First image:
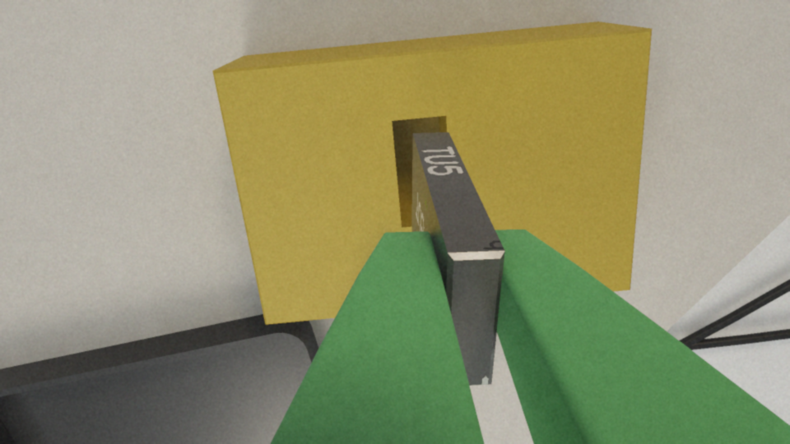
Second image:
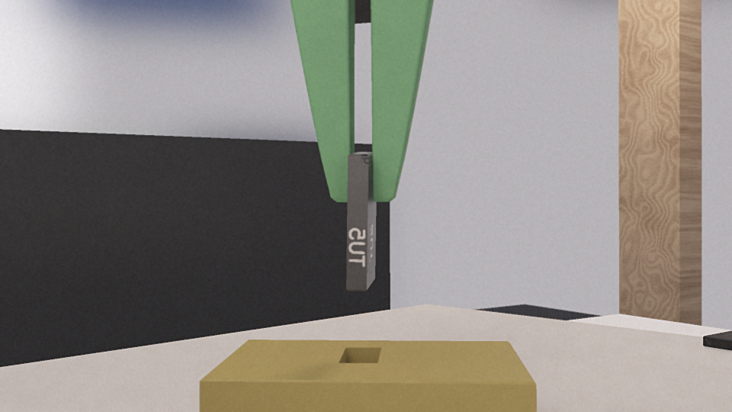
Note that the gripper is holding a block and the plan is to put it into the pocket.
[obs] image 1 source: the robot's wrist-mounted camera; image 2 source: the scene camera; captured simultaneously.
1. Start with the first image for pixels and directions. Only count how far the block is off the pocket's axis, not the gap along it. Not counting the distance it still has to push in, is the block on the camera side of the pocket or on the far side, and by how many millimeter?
On the camera side, 5.5 mm.
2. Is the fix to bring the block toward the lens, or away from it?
Away from the lens, 5.5 mm.
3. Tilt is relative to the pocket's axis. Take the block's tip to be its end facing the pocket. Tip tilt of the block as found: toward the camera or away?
As found, the tip is tilted 5° toward the camera.
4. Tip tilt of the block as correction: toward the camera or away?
As correction, the tip should be tilted 5° away from the camera.
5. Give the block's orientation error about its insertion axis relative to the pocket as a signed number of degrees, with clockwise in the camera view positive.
5°
